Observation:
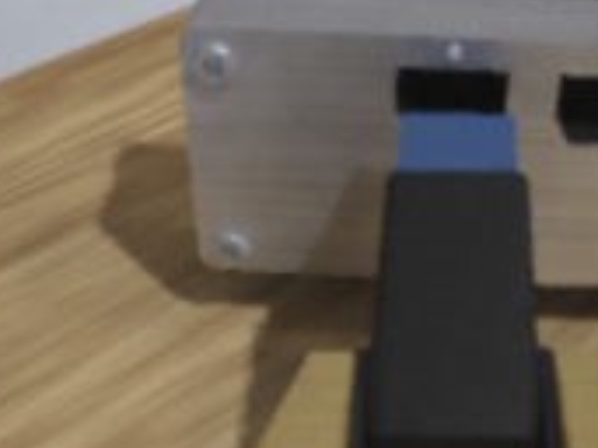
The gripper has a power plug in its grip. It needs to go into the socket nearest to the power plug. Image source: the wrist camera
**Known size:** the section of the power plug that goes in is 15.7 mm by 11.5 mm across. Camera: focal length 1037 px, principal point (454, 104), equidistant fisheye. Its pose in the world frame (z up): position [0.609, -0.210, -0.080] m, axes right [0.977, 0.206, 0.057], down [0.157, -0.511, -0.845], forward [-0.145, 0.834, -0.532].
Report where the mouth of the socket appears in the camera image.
(451, 104)

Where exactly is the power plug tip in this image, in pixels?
(458, 144)

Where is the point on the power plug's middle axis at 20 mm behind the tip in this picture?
(456, 245)

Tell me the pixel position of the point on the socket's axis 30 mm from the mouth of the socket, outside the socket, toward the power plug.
(451, 234)

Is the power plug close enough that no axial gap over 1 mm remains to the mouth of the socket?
no

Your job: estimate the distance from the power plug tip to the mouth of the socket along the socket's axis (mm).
6.2

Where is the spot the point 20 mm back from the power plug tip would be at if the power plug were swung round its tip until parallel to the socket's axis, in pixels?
(459, 233)

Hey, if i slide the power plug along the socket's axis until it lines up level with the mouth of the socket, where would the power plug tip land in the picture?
(458, 121)

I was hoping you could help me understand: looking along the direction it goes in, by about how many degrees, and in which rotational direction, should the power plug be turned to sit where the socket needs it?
3° clockwise

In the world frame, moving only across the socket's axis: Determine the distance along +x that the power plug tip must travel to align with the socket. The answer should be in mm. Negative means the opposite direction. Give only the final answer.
-1.2

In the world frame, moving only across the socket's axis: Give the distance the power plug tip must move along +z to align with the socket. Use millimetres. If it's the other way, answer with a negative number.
2.8

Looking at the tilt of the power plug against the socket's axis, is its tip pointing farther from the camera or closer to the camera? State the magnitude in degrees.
6 degrees closer

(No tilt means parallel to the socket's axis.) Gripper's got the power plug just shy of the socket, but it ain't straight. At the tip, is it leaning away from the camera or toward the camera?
Toward

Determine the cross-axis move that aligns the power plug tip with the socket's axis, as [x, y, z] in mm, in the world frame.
[-1.2, -0.3, 2.8]

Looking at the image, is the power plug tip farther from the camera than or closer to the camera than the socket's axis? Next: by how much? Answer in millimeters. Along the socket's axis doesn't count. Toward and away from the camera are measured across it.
2.9 mm farther

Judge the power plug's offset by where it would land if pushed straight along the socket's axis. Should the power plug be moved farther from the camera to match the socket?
No

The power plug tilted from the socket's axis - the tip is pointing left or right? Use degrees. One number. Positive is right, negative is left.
1

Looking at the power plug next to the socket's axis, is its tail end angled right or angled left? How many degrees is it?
1 degree left

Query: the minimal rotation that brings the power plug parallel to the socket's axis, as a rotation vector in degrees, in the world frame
[-6, -1, 1]
